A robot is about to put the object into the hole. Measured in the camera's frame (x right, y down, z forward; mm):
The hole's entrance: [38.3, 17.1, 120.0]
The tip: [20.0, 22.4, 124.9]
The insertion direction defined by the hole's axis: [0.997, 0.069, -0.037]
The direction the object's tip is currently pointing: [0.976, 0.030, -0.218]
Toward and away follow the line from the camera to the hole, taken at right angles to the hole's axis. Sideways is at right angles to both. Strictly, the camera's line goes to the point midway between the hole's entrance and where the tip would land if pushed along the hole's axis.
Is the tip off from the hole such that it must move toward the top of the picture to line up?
Yes

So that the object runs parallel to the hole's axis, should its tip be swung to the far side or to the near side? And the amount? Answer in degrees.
Far side, 10.7 degrees

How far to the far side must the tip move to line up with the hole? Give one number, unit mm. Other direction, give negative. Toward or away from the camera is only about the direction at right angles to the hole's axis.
-5.1

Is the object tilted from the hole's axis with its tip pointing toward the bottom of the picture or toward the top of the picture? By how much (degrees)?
Up, 0.6 degrees
